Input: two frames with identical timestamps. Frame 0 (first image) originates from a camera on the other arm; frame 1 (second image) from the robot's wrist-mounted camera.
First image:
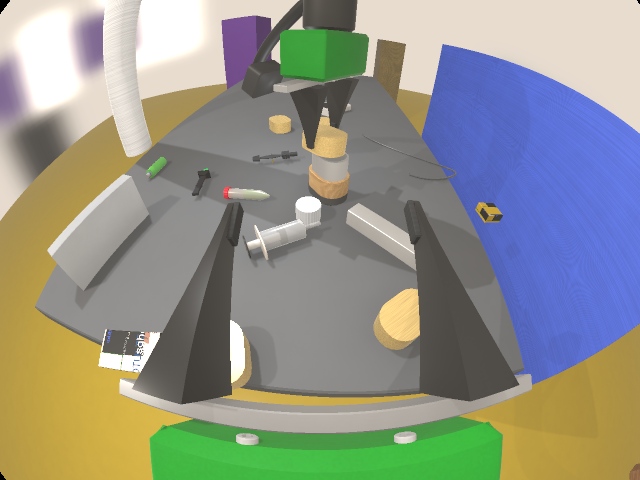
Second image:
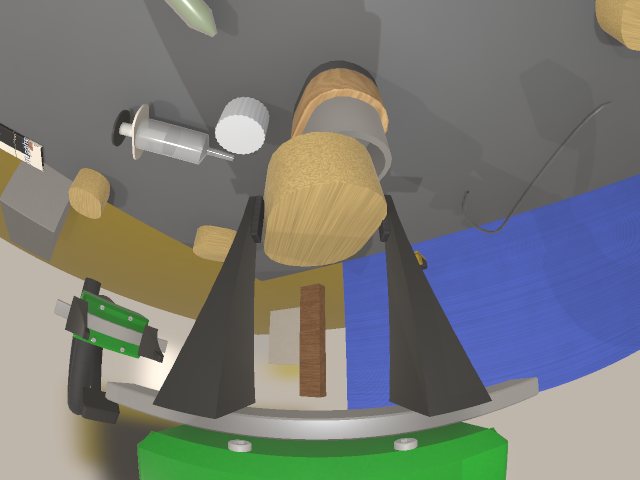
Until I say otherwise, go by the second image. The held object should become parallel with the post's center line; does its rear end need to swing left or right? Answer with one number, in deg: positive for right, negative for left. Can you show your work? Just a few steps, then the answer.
Leading end at [314, 185]
20 mm back along its center line: [320, 229]
If it were straight, that would be at [314, 230]
The difference has a component of 6.6 px right
At about 2.95 px/mm, that's 6.6 / 2.95 = 2.2 mm
Its rear end leans asin(2.2 / 20) = 6° that way, so its leading end points left
Answer: -6

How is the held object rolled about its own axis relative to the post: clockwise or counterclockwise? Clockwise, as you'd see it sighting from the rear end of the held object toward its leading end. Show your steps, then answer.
Across its leading end, its midline runs from [265, 182] to [358, 189]
Matched to the post, that would run from [266, 177] to [356, 193]
So it's rolled about 8° counterclockwise
Answer: Counterclockwise

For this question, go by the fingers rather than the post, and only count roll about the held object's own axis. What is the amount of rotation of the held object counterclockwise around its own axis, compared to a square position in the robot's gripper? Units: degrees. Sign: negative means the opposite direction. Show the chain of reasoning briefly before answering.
Across its leading end, its midline runs from [265, 182] to [358, 189]
Square in the fingers, that would run from [266, 190] to [362, 181]
So it's rolled about 15° clockwise
Answer: -15

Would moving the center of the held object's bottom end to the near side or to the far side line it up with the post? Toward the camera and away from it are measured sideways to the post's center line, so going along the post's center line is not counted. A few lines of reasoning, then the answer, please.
The second image: leading end at [314, 185], post at [340, 176]
The first image: leading end at [323, 149], post at [330, 152]
Let g be the gap along the axis, d the offset away from the second image's camera, and s the offset to the right in the second image
s ≈ -10.5 mm
In the second image it looks 2.8 mm out along the axis: 0.73 g + 0.68 d + 0.05 s = 2.8
In the first image it looks 3.9 mm out along the axis: 0.89 g - 0.21 d + 0.41 s = 3.9
Solving: g = 8.3 mm, d = -4.0 mm
Answer: Far side
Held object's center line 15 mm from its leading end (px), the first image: [324, 136]
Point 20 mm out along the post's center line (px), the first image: [331, 137]
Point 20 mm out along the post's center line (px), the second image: [343, 216]
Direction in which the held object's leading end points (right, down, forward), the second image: [-0.12, -0.87, 0.48]
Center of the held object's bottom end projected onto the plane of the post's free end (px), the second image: [314, 170]
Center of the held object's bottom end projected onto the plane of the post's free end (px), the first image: [322, 155]

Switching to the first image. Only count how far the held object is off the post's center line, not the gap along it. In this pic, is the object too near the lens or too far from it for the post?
Too near

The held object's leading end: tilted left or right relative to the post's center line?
Left

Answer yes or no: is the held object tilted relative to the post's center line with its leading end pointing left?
Yes

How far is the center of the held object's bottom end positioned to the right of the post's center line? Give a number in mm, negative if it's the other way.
-8.6

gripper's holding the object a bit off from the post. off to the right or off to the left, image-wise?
to the left
